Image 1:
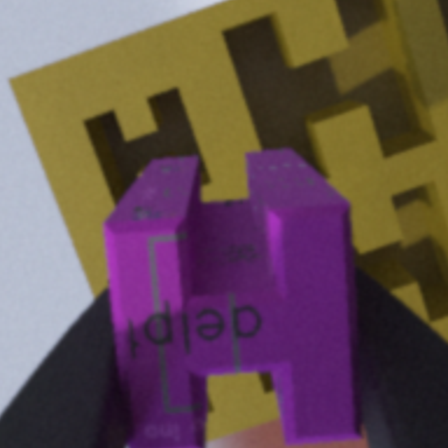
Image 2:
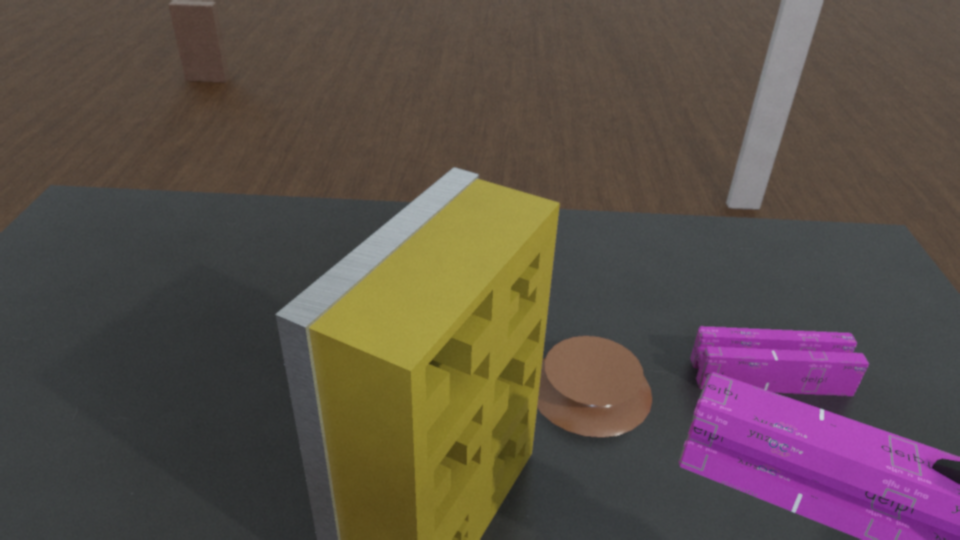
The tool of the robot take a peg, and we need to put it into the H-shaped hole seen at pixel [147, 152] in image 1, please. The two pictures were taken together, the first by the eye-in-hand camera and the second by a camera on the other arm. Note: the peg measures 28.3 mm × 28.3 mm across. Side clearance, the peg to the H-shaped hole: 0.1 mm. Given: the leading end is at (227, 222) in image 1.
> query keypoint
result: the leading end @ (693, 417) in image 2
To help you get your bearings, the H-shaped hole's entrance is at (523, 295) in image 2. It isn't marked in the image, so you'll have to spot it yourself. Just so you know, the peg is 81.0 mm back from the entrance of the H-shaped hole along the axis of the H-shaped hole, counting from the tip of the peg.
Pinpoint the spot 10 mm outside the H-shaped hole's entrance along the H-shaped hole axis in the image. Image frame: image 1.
(145, 155)
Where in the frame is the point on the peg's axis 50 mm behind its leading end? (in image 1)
(230, 263)
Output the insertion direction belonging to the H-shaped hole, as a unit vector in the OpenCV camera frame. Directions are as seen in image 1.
[-0.03, -0.24, 0.97]
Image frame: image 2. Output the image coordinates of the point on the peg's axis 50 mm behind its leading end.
(830, 468)
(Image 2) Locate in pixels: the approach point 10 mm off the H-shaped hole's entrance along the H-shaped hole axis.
(545, 302)
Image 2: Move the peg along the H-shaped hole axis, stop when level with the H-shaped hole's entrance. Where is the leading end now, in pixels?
(506, 345)
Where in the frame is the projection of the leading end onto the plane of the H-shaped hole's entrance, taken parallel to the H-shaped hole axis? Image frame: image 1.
(223, 178)
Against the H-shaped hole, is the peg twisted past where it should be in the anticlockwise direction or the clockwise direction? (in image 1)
clockwise
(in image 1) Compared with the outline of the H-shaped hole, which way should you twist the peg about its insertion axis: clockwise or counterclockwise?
Twist it counterclockwise.
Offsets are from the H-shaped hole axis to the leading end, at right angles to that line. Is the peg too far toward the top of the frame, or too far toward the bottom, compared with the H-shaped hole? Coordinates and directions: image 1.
Too far toward the bottom
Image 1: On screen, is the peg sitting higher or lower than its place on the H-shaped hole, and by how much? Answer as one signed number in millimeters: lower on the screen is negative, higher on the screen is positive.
-7.5 mm
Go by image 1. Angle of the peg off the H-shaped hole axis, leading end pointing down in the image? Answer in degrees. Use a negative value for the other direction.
1.2
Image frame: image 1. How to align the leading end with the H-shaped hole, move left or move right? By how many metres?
Left, 0.0213 m
